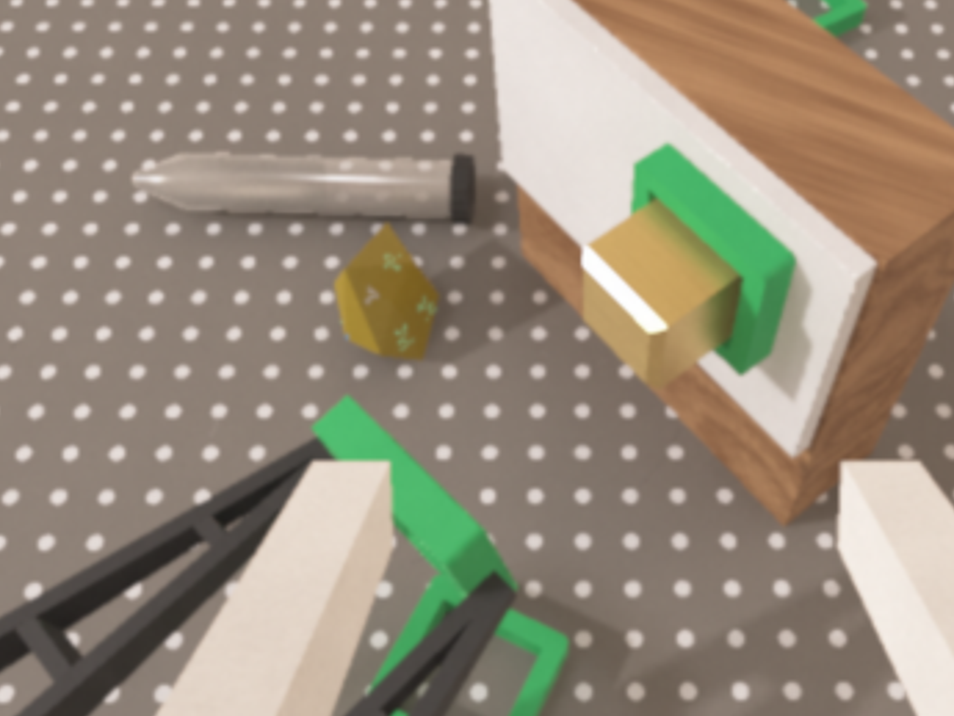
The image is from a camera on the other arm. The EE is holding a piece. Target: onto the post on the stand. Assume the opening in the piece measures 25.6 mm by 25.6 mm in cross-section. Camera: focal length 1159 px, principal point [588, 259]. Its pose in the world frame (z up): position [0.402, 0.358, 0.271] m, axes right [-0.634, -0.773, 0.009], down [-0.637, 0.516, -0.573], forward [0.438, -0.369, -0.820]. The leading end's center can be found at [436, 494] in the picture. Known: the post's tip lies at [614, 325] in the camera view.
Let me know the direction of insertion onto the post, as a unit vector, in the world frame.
[0.00, -1.00, 0.00]
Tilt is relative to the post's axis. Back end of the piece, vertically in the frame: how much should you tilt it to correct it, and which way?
8°, up
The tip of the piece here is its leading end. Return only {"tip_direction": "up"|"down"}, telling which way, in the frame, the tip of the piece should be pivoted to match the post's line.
{"tip_direction": "down"}
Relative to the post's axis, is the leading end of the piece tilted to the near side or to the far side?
near side
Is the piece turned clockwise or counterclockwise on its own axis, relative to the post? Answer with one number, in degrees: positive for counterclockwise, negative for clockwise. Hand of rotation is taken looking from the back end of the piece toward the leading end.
+1
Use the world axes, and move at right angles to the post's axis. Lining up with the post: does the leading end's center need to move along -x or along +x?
+x
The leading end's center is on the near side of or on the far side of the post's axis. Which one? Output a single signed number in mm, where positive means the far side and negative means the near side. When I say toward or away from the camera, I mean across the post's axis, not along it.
+4
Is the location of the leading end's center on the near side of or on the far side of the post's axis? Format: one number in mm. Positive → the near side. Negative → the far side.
-4
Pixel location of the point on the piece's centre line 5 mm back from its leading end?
[415, 515]
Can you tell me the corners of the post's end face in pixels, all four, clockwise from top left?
[583, 264], [650, 332], [645, 383], [582, 318]
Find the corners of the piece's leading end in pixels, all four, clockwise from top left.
[345, 391], [485, 530], [520, 589], [396, 465]
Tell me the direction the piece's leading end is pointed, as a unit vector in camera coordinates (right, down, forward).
[0.70, -0.65, 0.30]
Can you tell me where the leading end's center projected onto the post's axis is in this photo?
[418, 462]
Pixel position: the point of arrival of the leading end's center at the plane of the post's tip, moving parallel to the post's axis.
[628, 356]
